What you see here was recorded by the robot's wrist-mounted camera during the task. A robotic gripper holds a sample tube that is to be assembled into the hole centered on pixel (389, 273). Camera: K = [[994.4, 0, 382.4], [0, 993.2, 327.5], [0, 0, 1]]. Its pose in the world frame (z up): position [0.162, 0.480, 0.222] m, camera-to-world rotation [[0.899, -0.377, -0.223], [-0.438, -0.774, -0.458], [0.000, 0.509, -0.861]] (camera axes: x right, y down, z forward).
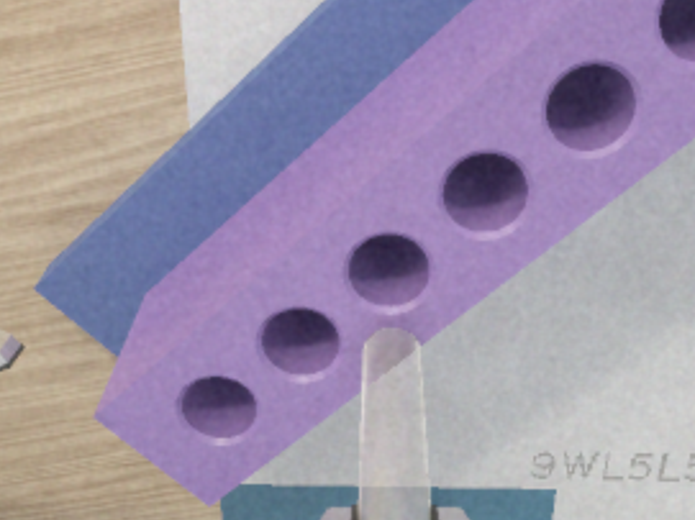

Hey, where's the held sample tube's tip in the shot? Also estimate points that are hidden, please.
(391, 349)

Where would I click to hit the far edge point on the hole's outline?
(389, 309)

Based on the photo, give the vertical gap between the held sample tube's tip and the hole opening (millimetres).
0.1

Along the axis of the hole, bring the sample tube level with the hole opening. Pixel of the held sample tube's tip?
(391, 349)

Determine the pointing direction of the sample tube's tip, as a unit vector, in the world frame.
[0.00, 0.00, -1.00]

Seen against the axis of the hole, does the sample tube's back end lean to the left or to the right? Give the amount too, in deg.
0°

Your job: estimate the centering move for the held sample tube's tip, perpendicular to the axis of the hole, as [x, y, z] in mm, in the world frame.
[6.5, 14.6, 0.0]

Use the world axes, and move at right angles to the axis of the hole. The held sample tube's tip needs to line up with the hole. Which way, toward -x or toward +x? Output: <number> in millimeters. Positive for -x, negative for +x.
-6.5

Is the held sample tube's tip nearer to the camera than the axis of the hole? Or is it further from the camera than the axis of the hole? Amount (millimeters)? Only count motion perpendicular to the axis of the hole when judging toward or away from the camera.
16.0 mm further

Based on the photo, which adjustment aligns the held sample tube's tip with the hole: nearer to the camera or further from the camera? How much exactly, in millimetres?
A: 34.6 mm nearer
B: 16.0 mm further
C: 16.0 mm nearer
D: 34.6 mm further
C
